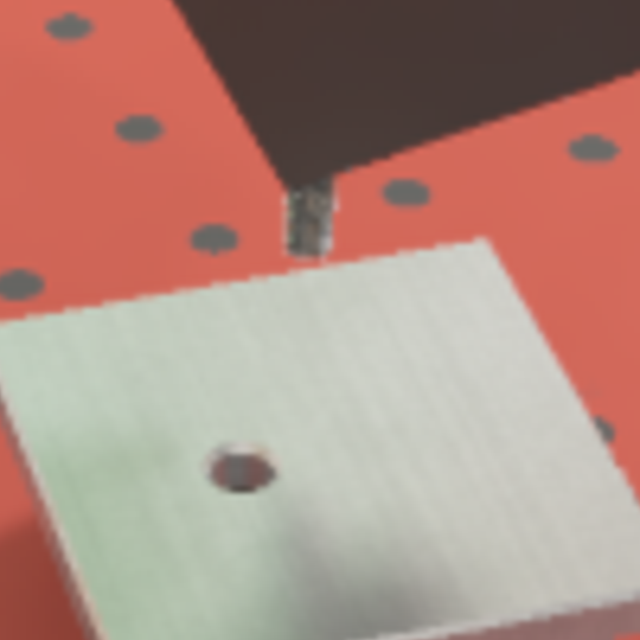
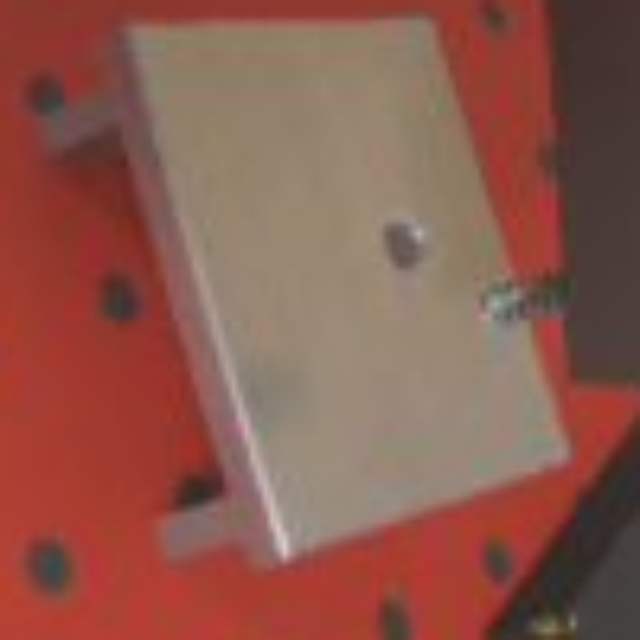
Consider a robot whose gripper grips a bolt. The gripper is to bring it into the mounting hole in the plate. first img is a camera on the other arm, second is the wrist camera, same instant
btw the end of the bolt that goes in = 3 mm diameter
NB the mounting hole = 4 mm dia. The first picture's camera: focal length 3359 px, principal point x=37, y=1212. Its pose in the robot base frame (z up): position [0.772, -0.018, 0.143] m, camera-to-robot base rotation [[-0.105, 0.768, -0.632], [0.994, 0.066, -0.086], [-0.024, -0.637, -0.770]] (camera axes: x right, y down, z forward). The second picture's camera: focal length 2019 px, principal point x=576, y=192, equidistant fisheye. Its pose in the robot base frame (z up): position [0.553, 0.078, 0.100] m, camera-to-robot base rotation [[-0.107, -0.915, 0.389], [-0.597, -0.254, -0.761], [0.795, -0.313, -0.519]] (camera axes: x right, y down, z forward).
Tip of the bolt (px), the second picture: x=494, y=309
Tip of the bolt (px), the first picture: x=307, y=248
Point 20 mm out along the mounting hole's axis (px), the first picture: x=250, y=178
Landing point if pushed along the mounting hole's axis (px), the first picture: x=301, y=382
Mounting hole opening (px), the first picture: x=242, y=467
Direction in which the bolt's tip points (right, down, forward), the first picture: [-0.01, 0.67, 0.74]
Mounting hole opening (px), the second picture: x=406, y=244
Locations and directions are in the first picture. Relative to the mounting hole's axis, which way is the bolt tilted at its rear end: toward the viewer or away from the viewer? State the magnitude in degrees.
Can't tell exactly from this view: probably between 2° toward and 28° away. A closer look or another angle would help.
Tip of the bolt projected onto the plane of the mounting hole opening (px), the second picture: x=386, y=349
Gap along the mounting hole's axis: 0.97 cm
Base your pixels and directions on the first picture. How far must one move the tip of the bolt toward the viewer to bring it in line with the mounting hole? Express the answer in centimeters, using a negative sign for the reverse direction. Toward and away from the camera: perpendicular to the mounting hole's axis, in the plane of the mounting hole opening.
+0.85
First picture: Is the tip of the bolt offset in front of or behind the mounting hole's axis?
Behind
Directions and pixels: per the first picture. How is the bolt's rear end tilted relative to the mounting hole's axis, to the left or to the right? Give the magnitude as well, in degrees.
2° right
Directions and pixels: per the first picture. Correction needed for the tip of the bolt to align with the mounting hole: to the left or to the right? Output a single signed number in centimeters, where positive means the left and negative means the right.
+0.34
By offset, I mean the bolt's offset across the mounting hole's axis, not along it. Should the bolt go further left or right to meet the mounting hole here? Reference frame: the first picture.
left
